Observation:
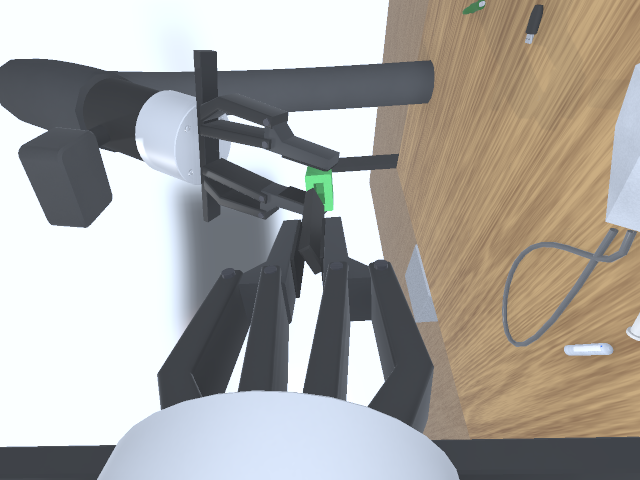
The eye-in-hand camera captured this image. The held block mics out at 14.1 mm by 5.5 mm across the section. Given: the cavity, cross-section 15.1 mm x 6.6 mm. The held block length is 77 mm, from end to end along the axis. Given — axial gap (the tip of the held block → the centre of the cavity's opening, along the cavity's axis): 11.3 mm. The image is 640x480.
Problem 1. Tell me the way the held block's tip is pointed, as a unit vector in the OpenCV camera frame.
[0.00, -0.46, 0.89]
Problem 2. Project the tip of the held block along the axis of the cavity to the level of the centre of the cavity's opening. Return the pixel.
[315, 192]
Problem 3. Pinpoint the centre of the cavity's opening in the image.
[319, 193]
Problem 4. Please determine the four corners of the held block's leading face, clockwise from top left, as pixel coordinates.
[307, 191], [312, 188], [322, 204], [317, 207]
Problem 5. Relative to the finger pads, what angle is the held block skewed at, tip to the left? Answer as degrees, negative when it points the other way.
1.9
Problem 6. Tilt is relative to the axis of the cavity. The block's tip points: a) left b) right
a
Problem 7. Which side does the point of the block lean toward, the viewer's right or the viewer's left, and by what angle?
The viewer's left, 1.7°
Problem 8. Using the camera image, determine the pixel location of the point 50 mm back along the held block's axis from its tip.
[313, 233]
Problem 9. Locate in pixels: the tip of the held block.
[315, 198]
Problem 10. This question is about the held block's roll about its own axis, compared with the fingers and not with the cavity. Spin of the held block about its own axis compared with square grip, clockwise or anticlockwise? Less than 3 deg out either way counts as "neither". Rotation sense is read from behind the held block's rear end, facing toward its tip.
anticlockwise
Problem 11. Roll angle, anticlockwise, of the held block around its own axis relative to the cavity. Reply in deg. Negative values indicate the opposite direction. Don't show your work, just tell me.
24.4
